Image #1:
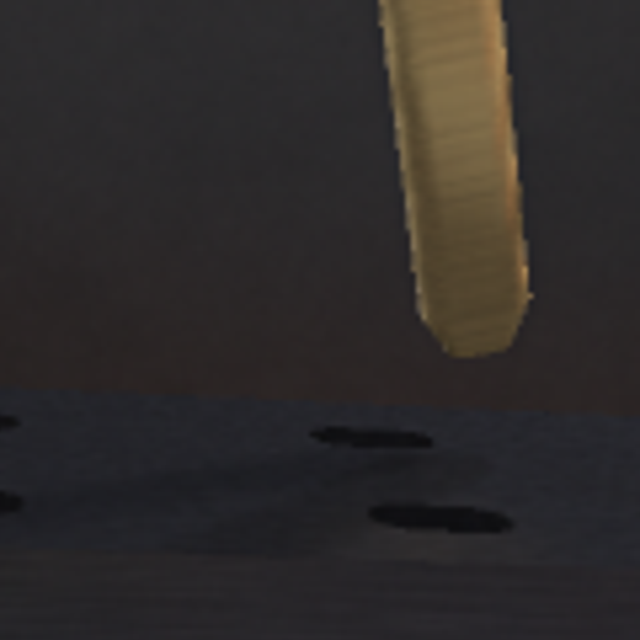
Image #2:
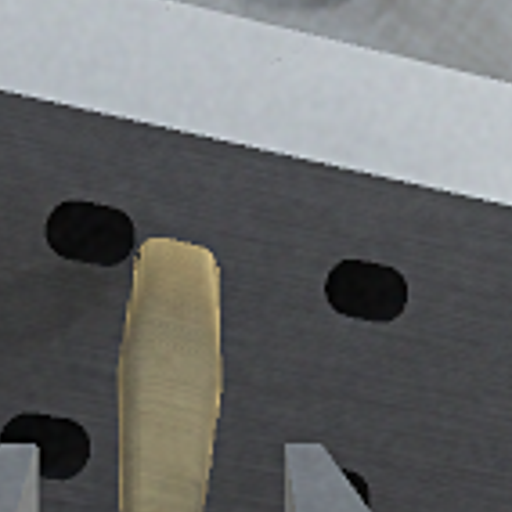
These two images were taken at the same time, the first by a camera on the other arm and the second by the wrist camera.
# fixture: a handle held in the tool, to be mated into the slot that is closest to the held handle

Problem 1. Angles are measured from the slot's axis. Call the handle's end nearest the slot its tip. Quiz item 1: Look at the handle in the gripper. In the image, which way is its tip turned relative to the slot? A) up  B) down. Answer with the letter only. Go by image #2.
A
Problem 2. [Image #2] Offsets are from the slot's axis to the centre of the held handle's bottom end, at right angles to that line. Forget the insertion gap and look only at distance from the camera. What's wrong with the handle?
Too far from the camera.
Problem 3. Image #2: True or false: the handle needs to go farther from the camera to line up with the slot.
False
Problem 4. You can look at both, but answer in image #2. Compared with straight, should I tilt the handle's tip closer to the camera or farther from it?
Closer to the camera.
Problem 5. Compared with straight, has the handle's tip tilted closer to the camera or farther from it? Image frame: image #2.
Farther from the camera.
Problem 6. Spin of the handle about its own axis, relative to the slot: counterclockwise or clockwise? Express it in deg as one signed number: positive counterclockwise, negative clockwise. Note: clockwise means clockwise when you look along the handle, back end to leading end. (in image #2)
0
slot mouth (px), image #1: (372, 438)
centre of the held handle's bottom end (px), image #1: (479, 347)
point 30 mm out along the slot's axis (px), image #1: (407, 89)
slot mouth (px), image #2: (90, 233)
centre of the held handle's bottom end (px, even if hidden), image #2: (177, 257)
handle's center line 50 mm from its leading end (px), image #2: (170, 367)
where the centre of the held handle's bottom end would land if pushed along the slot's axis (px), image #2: (156, 252)
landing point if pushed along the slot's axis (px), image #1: (468, 443)
